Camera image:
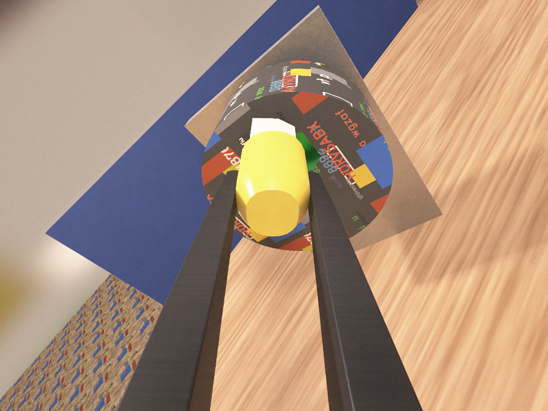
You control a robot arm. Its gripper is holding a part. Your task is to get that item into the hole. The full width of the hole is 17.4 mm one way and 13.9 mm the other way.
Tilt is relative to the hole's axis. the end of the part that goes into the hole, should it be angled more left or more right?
right
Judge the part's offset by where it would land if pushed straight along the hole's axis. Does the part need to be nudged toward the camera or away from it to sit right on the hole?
Away from it
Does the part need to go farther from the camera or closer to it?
Farther from the camera, by 8.2 mm.
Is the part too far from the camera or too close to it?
Too close to the camera, by 8.2 mm.
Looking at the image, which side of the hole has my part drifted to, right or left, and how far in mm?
Left, 8.4 mm
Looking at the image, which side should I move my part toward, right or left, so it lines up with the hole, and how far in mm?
Right, 8.4 mm
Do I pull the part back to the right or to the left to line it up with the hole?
right
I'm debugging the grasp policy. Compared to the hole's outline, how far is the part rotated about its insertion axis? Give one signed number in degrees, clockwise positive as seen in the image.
40.2°
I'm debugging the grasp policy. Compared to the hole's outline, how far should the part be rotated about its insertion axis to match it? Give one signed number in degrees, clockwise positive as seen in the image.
-40.2°
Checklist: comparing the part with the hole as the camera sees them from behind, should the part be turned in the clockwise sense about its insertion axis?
No
